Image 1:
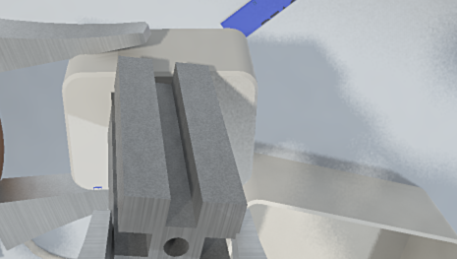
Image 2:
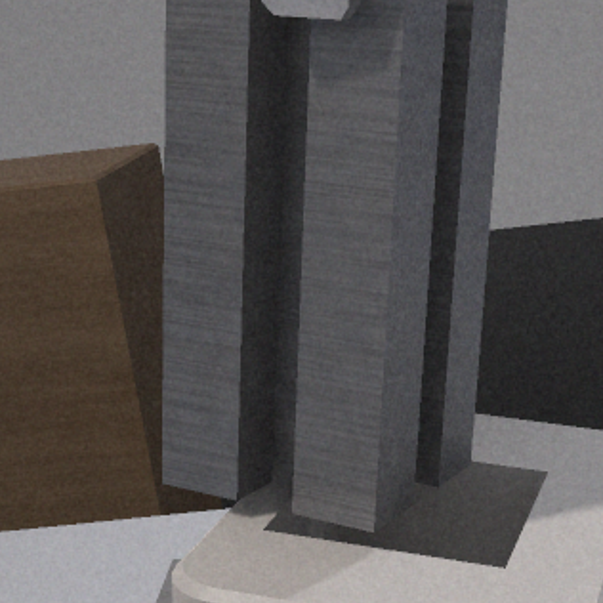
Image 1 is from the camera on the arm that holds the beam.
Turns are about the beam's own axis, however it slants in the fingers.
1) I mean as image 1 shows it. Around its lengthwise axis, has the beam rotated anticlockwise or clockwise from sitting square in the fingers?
clockwise
